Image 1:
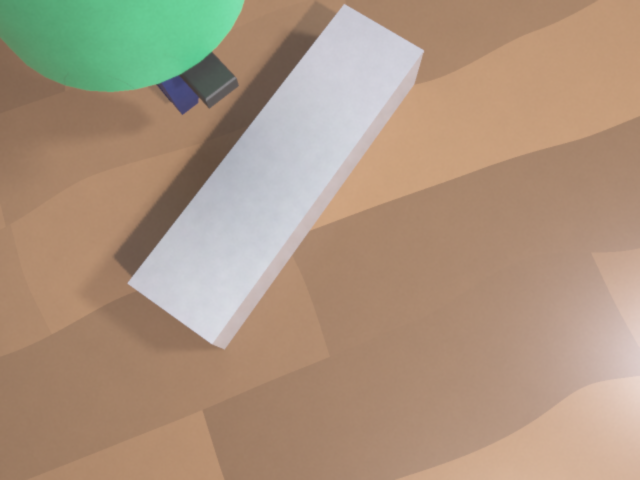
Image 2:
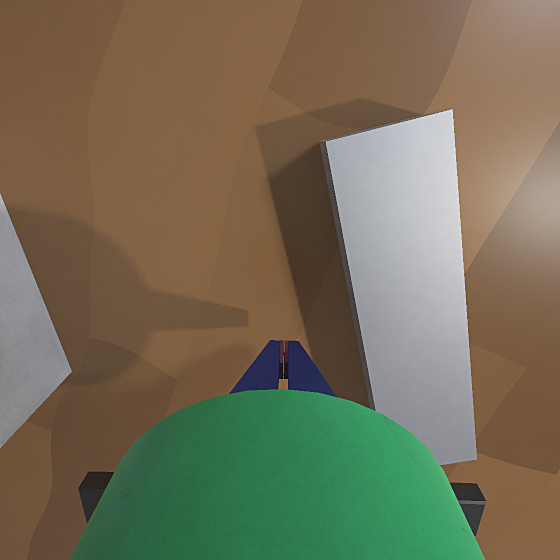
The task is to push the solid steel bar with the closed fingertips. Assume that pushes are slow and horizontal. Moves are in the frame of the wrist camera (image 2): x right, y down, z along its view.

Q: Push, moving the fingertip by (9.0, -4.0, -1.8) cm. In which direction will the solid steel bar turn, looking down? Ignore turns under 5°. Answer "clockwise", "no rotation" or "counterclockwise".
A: clockwise
